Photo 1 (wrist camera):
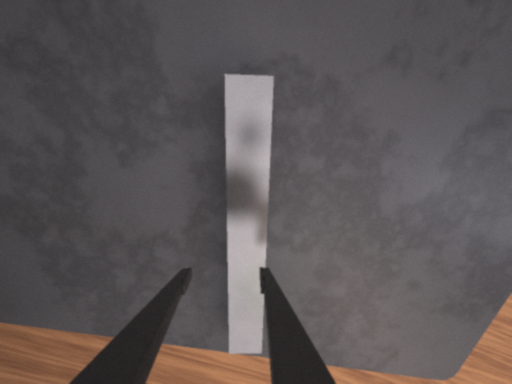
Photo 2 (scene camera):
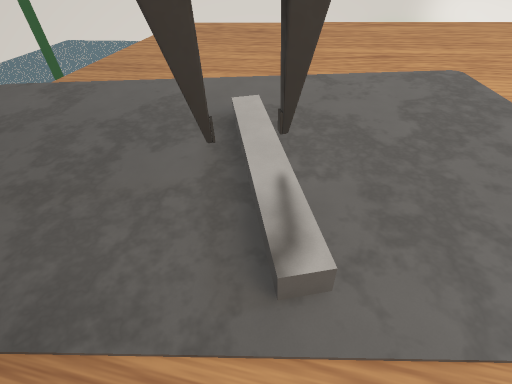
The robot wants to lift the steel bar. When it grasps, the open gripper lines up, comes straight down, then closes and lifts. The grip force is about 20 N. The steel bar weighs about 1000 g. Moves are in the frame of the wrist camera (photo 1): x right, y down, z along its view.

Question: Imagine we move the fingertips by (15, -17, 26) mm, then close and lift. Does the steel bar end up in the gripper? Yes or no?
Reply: Yes
